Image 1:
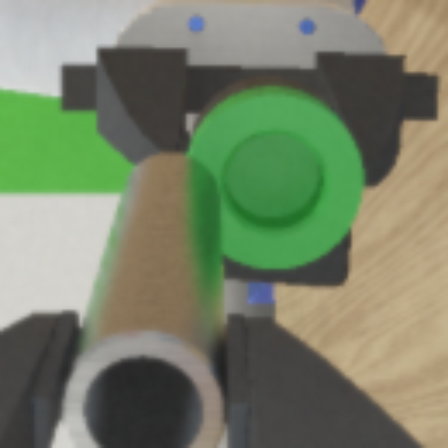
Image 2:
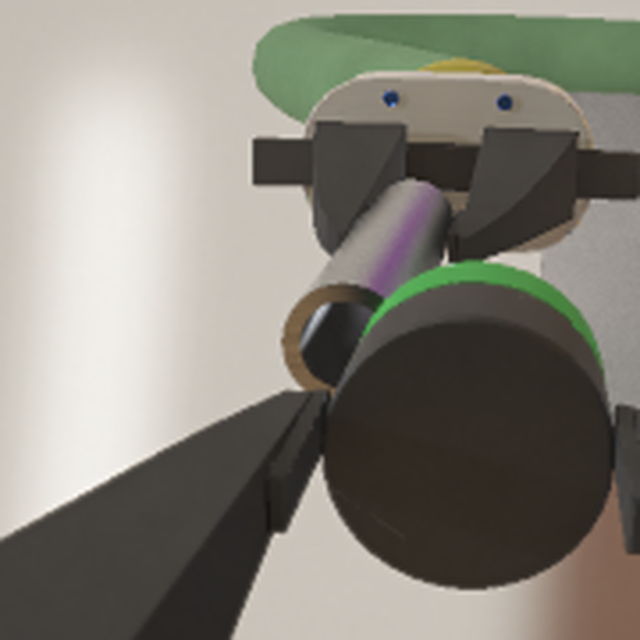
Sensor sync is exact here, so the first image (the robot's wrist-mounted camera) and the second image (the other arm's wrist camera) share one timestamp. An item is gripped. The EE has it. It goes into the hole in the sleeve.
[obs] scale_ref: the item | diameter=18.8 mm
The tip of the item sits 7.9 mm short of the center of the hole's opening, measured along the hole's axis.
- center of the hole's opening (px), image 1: (274, 183)
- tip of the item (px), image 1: (170, 201)
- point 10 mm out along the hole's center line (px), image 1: (277, 195)
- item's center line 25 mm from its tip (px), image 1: (166, 235)
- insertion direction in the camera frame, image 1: [0.06, -0.32, 0.94]
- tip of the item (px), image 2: (344, 346)
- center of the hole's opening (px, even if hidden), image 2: (478, 384)
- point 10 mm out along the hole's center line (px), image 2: (482, 363)
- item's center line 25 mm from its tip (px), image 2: (367, 303)
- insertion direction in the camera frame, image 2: [-0.06, 0.32, -0.95]
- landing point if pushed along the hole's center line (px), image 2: (336, 361)
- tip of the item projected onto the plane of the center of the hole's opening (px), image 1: (172, 192)
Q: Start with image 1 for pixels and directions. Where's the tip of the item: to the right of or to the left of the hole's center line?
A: left
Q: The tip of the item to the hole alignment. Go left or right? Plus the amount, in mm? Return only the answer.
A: 20.1 mm right
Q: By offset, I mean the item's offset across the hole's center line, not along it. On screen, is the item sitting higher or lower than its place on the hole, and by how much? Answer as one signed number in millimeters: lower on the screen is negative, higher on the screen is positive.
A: -2.1 mm
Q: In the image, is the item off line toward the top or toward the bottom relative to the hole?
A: Toward the bottom
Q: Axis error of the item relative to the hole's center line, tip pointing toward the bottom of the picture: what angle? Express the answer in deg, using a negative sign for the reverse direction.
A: 0
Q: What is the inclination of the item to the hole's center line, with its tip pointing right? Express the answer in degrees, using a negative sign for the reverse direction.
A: 0
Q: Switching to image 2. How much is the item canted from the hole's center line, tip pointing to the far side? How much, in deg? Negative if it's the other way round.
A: 0
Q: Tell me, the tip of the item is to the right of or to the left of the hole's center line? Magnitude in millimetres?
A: 19.8 mm left
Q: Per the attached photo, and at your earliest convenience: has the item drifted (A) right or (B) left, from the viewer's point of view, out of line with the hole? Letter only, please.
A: B
